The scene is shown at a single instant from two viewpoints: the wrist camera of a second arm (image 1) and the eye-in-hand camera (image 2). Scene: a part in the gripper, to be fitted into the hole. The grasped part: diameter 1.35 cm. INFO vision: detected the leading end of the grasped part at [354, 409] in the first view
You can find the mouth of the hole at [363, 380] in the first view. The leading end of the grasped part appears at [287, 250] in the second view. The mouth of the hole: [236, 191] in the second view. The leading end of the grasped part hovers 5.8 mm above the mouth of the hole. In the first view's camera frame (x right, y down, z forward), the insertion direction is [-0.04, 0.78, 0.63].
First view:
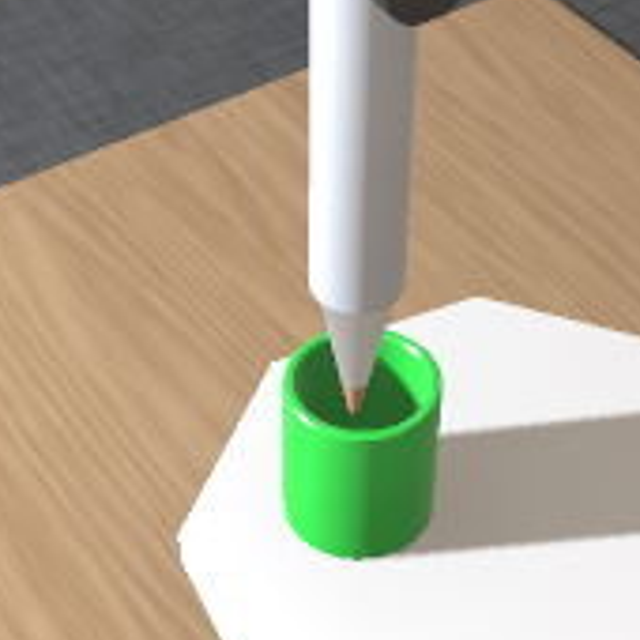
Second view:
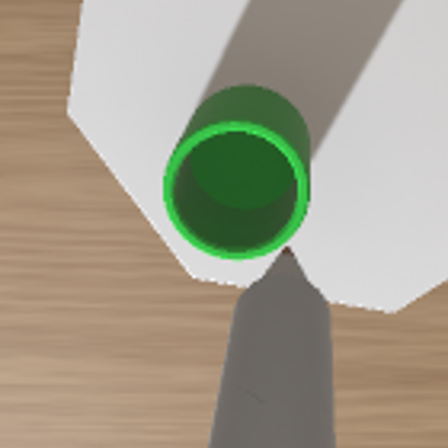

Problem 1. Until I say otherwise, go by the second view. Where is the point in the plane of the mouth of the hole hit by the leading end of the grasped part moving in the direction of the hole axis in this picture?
[288, 237]
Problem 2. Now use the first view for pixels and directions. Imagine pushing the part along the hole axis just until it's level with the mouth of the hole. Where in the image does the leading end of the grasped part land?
[353, 436]
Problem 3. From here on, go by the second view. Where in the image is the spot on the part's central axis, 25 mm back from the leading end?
[282, 318]
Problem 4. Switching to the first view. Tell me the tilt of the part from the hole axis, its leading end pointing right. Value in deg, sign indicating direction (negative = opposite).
0
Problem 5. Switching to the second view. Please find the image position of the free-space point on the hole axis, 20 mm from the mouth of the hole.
[225, 233]
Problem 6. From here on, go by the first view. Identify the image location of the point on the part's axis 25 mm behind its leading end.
[357, 284]
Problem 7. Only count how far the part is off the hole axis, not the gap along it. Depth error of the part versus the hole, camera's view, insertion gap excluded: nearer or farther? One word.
nearer
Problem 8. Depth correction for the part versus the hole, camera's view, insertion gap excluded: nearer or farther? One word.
farther
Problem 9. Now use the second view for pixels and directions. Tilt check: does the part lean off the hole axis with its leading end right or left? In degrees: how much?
0°
